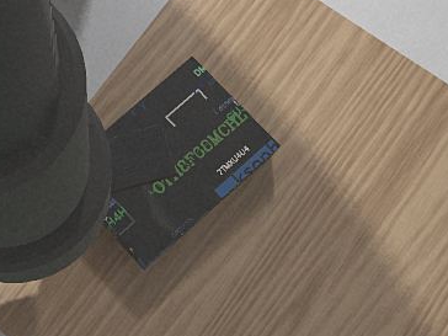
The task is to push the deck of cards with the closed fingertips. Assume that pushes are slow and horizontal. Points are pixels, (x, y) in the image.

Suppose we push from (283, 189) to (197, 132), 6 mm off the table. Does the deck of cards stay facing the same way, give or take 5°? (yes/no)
no
